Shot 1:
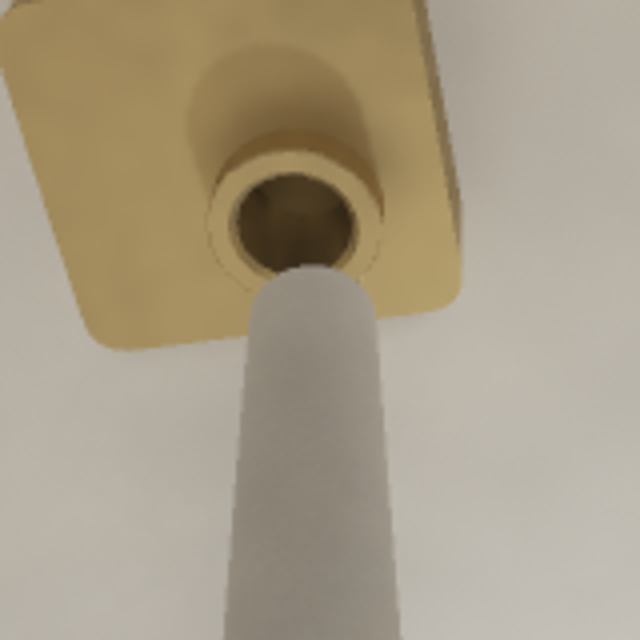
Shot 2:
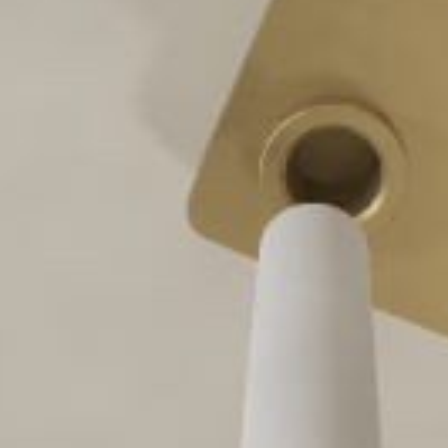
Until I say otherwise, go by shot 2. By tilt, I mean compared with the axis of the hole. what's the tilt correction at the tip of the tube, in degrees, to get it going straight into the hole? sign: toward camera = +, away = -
-5.9°

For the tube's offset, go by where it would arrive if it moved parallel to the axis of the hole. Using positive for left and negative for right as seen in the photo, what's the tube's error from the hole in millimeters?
+3.2 mm

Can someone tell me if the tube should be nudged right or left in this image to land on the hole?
It should be nudged right.

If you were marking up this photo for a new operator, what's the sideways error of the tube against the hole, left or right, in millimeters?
Left, 3.2 mm

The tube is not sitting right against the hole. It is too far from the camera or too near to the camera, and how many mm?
Too far from the camera, by 4.0 mm.

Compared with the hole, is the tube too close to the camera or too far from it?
Too far

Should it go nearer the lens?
Yes
